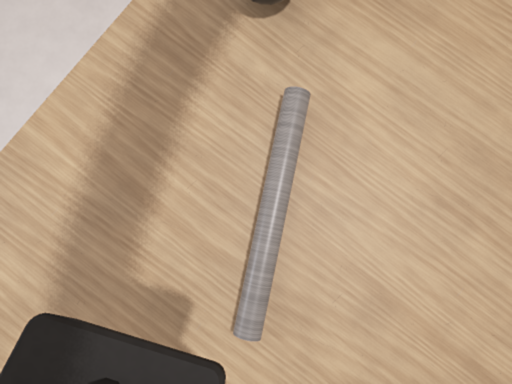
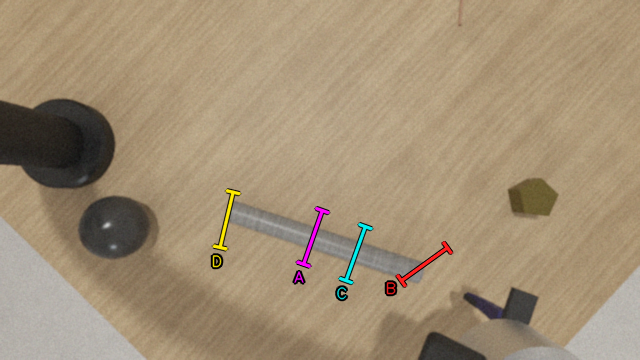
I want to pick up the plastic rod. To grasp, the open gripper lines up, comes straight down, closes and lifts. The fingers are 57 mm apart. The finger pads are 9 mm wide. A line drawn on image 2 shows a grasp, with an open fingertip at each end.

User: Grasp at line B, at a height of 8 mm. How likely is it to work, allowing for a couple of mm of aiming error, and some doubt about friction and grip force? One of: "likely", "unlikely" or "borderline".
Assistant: unlikely
